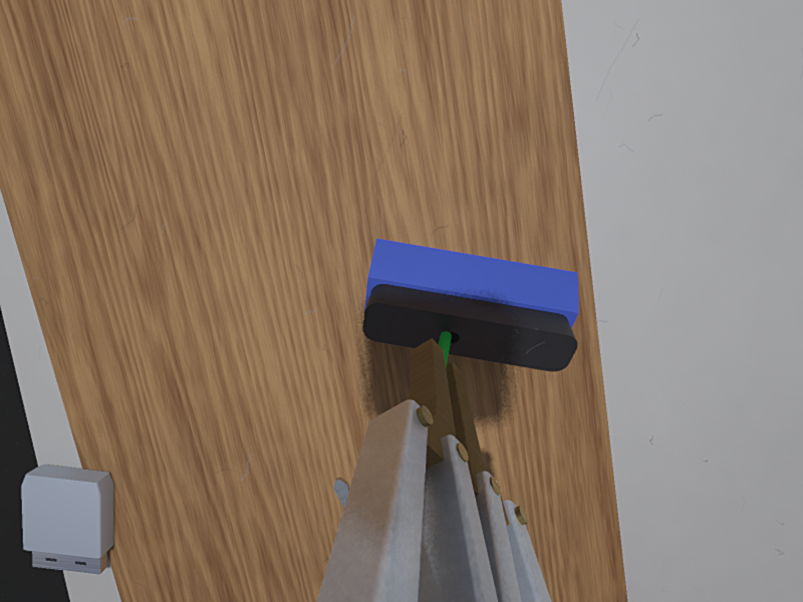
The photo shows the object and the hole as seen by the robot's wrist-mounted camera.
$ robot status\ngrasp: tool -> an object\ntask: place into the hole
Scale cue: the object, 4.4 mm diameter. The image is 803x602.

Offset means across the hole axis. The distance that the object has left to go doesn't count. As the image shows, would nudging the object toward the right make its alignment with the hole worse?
No
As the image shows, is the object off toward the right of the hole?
No
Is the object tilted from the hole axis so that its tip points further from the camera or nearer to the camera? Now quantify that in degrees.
further, 9°
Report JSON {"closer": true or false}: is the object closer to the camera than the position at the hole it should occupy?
{"closer": true}
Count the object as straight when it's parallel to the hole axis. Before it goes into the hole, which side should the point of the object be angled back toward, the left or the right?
It should be angled back toward the left.
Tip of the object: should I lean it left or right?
Left.
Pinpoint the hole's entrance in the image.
(452, 338)
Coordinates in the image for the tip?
(445, 336)
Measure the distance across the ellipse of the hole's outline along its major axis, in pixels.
14 px
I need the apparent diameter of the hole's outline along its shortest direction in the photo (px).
10 px
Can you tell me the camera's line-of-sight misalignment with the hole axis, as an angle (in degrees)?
39°
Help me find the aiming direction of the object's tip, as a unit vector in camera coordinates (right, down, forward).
[0.20, -0.41, 0.89]
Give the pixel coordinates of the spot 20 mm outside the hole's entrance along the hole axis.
(452, 372)
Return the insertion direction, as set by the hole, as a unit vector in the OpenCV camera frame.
[0.10, -0.55, 0.83]
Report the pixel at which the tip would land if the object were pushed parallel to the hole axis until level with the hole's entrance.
(445, 335)
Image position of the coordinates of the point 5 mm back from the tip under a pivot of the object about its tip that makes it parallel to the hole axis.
(445, 344)
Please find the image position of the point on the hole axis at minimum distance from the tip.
(452, 339)
